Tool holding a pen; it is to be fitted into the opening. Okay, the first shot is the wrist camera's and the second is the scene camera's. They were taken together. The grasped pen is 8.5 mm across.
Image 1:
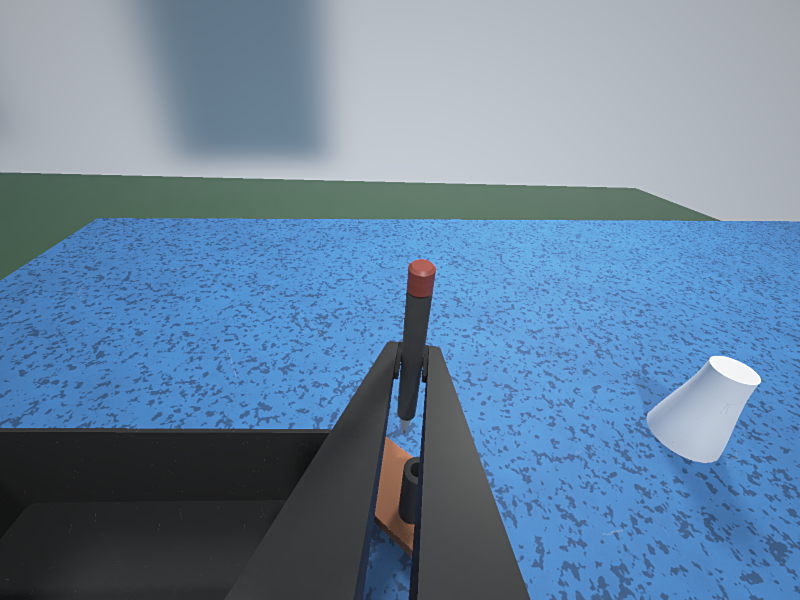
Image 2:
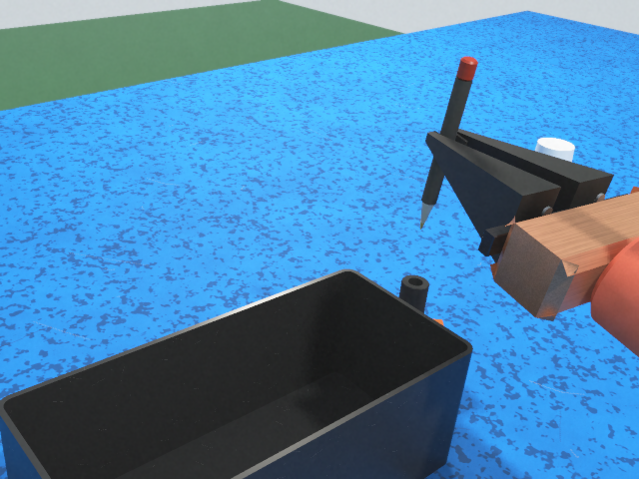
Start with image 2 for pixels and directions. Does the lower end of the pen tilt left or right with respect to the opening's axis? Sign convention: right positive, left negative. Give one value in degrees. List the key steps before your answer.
Lower end at (420, 229)
50 mm back along its center line: (443, 150)
If it were straight, that would be at (435, 144)
The difference has a component of 8.9 px right
At about 1.94 px/mm, that's 8.9 / 1.94 = 4.6 mm
Its top leans asin(4.6 / 50) = 5° that way, so its lower end points left
So: -5

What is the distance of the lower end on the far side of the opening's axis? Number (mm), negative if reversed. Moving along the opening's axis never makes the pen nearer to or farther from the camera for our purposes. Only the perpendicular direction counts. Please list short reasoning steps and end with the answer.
Image 2: lower end at (420, 229), opening at (415, 281)
Image 1: lower end at (404, 433), opening at (418, 469)
Let g be the gap along the axis, d the offset away from image 2's camera, and s the offset to the right in image 2
s ≈ -2.3 mm
In image 2 it looks 29.4 mm out along the axis: 0.86 g + 0.51 d = 29.4
In image 1 it looks -9.7 mm across the axis (right is positive): 0.62 d + 0.79 s = -9.7
Solving: g = 41.7 mm, d = -12.7 mm
So: -12.7

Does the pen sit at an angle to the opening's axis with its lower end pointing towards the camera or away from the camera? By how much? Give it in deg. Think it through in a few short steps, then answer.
Lower end at (420, 229)
50 mm back along its center line: (443, 150)
If it were straight, that would be at (435, 144)
The difference has a component of 3.4 px towards the camera
At about 0.66 px/mm, that's 3.4 / 0.66 = 5.2 mm
Its top leans asin(5.2 / 50) = 6° that way, so its lower end points away from the camera
So: away, 6°
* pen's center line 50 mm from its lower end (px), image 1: (411, 369)
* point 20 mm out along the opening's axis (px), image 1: (421, 448)
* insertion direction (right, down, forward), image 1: [-0.07, 0.84, 0.54]
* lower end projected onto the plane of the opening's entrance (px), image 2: (409, 291)
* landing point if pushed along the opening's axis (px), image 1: (398, 480)

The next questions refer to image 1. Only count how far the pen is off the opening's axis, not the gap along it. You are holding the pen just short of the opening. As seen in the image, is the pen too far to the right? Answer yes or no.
No

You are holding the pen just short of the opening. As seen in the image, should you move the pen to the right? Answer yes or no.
Yes

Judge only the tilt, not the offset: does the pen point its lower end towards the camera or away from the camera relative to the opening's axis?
away

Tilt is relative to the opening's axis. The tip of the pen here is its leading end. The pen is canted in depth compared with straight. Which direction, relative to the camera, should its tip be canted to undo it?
Toward the camera
